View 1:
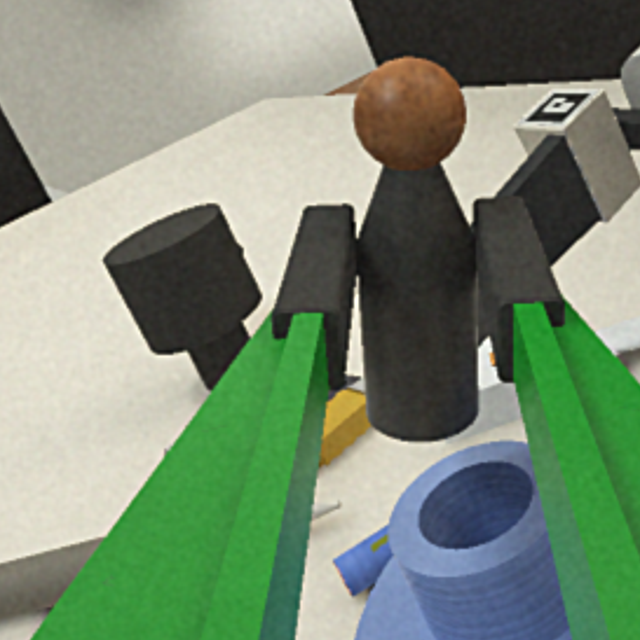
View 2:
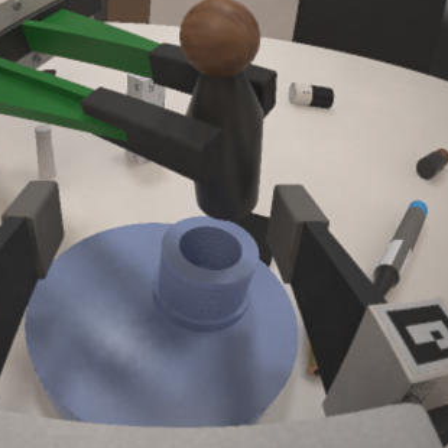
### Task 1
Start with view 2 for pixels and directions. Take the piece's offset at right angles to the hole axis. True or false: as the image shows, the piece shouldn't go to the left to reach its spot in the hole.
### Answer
False

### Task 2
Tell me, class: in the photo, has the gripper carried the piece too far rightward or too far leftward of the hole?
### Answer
It has carried it too far rightward.

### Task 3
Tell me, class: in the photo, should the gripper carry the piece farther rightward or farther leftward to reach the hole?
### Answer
It should carry it farther leftward.

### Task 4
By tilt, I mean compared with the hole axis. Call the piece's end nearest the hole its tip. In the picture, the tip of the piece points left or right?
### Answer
right

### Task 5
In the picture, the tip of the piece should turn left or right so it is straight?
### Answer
left

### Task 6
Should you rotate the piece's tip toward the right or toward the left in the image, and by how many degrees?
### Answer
Toward the left, 8.3°

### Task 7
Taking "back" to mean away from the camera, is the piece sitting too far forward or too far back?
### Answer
too far back

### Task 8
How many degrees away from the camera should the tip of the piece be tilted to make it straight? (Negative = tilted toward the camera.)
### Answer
-16.7°

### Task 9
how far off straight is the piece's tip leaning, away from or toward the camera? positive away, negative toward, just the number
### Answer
+16.7°
